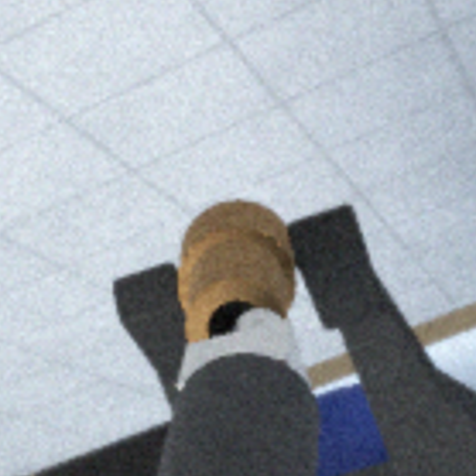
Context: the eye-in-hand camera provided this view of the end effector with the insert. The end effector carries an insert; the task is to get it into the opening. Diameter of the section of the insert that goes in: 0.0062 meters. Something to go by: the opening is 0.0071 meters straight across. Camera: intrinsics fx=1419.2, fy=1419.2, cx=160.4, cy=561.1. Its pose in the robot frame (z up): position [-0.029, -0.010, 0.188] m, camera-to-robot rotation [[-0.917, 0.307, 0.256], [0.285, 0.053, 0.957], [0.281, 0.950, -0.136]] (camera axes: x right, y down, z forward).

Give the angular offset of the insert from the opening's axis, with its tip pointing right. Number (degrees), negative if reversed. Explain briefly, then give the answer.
Tip at (260, 331)
30 mm back along its center line: (241, 453)
If it were straight, that would be at (263, 451)
The difference has a component of 21.8 px left
At about 9.73 px/mm, that's 21.8 / 9.73 = 2.2 mm
Its rear end leans asin(2.2 / 30) = 4° that way, so its tip points right
So: +4
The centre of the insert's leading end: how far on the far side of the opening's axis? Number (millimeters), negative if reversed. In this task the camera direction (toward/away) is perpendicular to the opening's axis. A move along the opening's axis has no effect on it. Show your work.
Tip at (260, 331), opening at (236, 327)
Gap along the axis ≈ 0.4 mm
Pushed straight in, it lands at (260, 330)
Its miss has a component of 3.0 px farther from the camera
Scale that way ≈ 7.67 px/mm
Offset = 3.0 / 7.67 = 0.4 mm
So: +0.4
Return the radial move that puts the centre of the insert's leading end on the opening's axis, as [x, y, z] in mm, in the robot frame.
[2.5, -0.9, -1.1]
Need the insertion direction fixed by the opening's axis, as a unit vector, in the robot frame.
[0.00, 0.78, -0.62]
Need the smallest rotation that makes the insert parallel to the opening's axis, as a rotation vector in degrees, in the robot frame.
[-1, -3, -3]
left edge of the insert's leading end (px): (234, 331)
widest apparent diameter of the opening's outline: 59 px
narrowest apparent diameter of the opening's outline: 54 px
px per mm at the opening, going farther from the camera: 7.7
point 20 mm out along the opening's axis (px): (235, 402)
